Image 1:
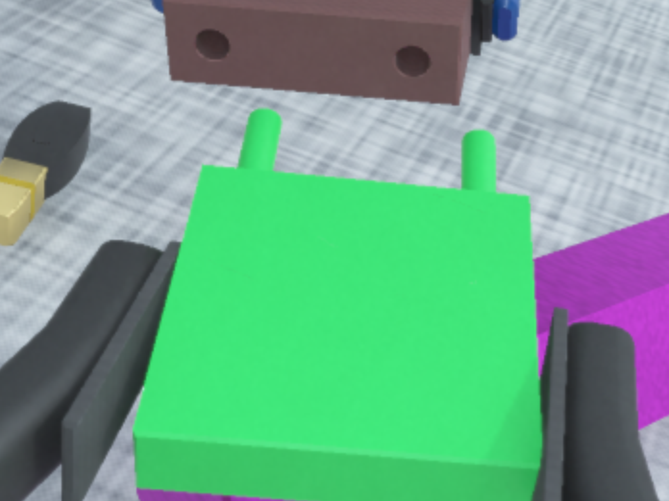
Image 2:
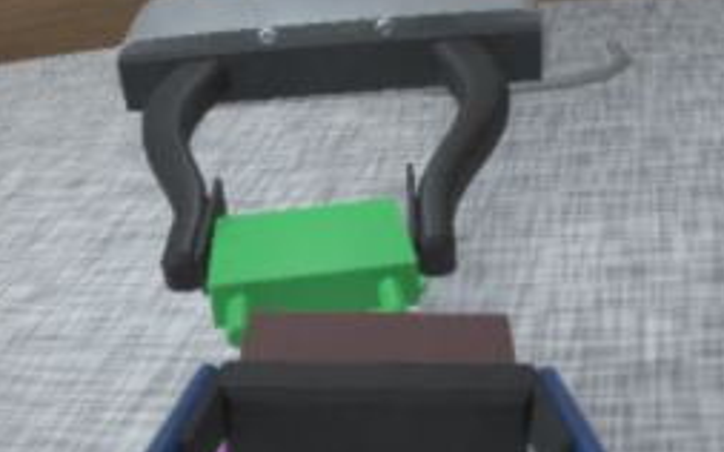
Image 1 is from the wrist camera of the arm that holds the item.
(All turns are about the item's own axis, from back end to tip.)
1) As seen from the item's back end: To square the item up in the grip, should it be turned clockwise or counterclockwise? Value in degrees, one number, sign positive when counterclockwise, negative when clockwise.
0

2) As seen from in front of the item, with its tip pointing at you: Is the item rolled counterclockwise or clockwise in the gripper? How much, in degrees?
0 deg

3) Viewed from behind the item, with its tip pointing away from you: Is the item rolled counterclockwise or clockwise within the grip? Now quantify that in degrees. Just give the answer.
0 deg
